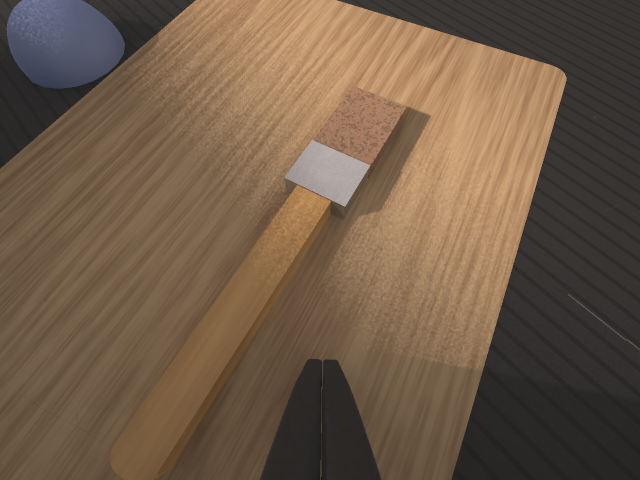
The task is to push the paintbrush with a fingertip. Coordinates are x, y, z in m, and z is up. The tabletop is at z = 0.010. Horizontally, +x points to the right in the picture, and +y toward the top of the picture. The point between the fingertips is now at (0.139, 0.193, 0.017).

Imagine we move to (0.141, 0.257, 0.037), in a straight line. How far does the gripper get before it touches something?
All the way

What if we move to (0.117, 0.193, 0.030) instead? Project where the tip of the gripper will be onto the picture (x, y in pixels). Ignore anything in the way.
(256, 372)
